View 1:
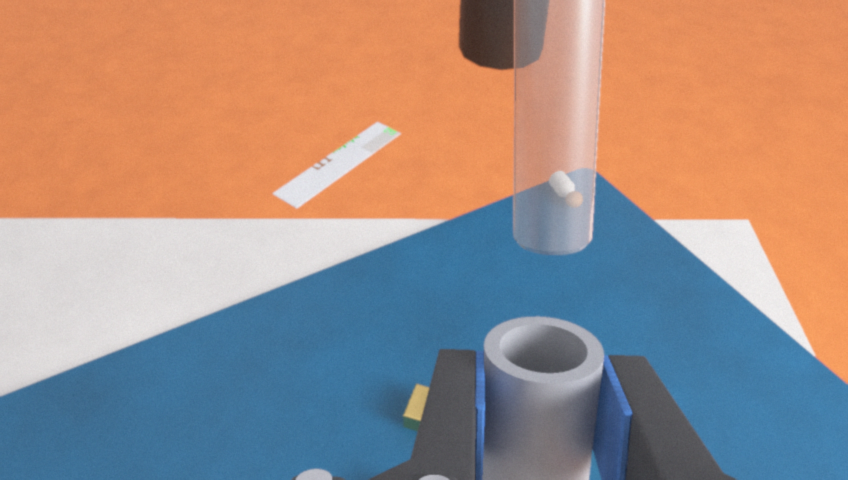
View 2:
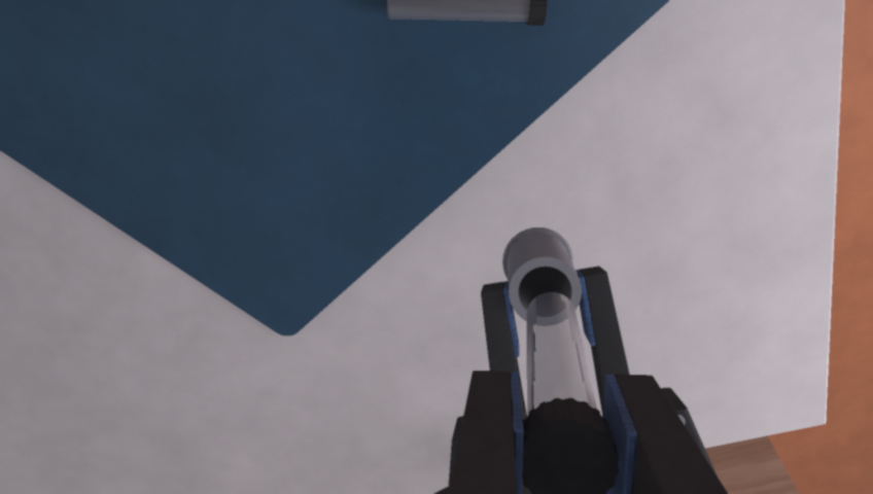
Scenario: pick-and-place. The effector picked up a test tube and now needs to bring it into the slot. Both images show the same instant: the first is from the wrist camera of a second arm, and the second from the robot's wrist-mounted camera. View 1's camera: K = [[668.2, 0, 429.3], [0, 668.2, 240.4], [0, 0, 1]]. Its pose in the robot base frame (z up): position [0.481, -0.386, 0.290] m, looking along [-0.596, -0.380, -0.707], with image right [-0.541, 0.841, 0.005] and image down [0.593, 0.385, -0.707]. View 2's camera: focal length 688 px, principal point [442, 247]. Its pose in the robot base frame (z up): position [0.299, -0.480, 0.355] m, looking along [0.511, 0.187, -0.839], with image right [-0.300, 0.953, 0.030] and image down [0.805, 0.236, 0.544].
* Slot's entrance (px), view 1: [543, 347]
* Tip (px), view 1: [552, 240]
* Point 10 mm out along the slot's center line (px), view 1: [546, 300]
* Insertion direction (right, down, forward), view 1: [0.01, 0.91, 0.42]
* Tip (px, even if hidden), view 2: [551, 314]
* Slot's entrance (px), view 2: [545, 291]
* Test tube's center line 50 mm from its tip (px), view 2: [559, 394]
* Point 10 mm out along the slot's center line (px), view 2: [547, 302]
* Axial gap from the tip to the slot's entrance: 21.8 mm
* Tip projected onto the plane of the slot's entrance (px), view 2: [545, 291]
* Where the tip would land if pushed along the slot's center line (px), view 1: [543, 346]
